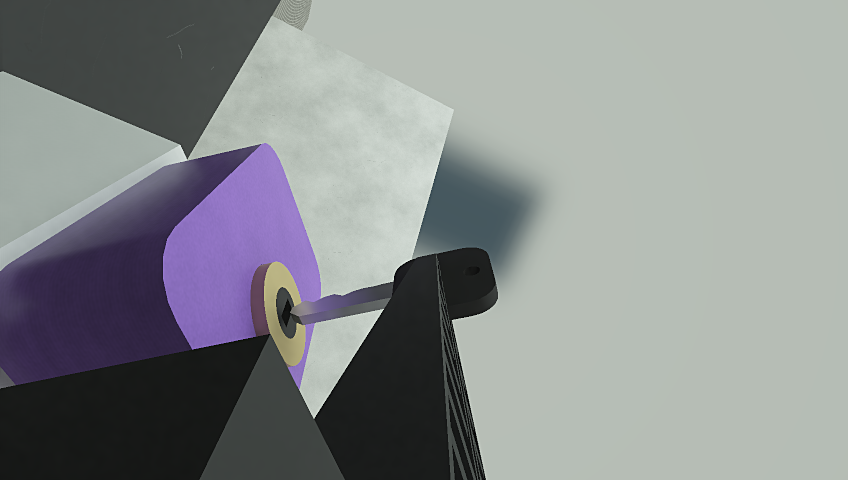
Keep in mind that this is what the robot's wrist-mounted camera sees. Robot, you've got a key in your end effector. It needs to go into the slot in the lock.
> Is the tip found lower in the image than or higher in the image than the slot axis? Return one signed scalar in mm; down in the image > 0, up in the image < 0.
1
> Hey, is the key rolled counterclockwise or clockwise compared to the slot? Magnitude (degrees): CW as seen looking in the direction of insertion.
0°
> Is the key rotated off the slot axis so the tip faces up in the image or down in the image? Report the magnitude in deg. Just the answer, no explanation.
Up, 1°
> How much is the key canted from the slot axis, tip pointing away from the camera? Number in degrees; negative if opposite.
5
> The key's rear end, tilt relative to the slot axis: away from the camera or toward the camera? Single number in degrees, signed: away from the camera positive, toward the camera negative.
-5
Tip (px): [293, 314]
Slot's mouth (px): [286, 312]
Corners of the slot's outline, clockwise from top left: [287, 298], [292, 309], [286, 327], [281, 316]
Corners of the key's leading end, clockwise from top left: [292, 307], [296, 316], [294, 321], [289, 312]
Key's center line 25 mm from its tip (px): [389, 294]
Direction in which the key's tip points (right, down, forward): [-0.97, 0.21, 0.11]
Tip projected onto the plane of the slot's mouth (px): [288, 315]
